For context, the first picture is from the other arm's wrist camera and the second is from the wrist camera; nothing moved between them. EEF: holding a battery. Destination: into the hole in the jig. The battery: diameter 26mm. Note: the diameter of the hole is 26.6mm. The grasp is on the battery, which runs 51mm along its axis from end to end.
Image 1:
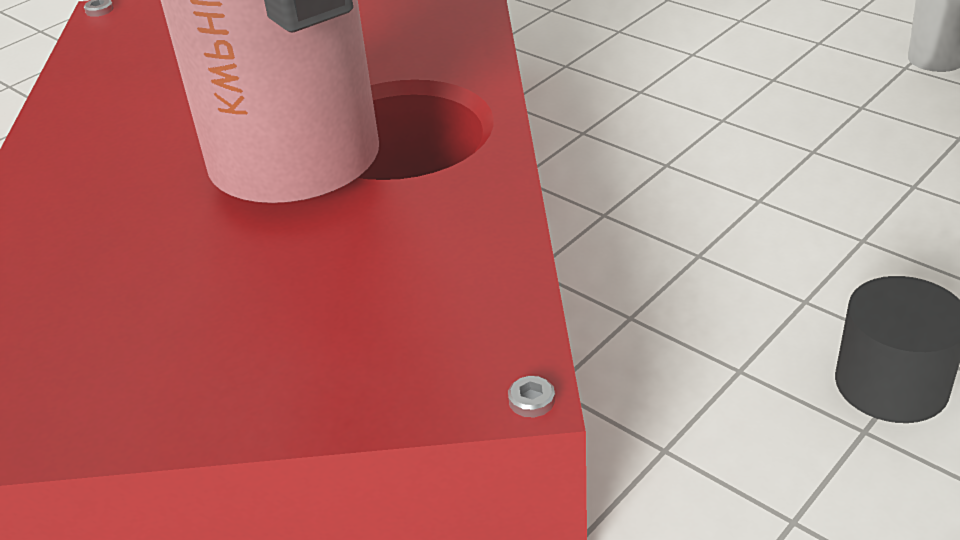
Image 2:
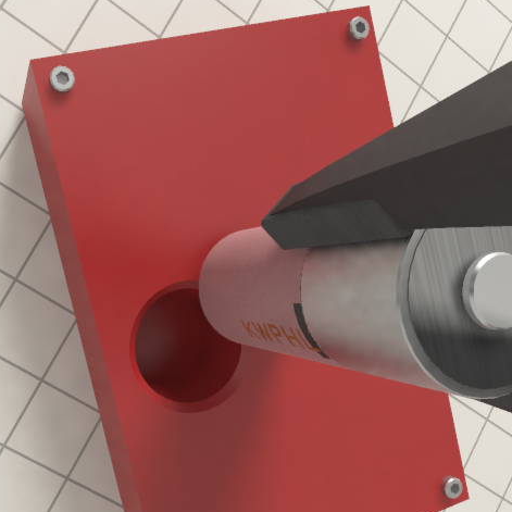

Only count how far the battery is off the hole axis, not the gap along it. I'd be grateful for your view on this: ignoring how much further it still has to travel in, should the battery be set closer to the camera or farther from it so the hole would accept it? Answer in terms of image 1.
farther

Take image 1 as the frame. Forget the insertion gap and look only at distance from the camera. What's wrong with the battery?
Too close to the camera.

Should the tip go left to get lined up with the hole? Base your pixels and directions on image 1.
No

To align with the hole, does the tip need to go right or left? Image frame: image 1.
Right

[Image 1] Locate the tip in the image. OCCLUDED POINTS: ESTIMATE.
(293, 154)

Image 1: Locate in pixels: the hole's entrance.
(399, 126)

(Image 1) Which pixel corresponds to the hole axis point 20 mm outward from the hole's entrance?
(383, 10)

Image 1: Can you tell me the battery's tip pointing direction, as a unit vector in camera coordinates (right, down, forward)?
[0.07, 0.77, 0.63]

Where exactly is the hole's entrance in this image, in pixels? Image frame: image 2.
(193, 346)

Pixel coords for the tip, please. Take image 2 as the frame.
(250, 287)

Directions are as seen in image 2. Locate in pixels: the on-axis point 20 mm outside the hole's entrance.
(241, 361)

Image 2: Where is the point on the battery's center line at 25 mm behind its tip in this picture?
(333, 288)

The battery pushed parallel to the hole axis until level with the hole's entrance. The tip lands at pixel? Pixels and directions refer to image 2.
(244, 287)

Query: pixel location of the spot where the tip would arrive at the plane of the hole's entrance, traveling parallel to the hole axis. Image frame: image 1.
(297, 169)

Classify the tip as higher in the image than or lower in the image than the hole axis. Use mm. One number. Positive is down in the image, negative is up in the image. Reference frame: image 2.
-15.2

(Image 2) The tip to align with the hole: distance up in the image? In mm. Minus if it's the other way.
-15.2
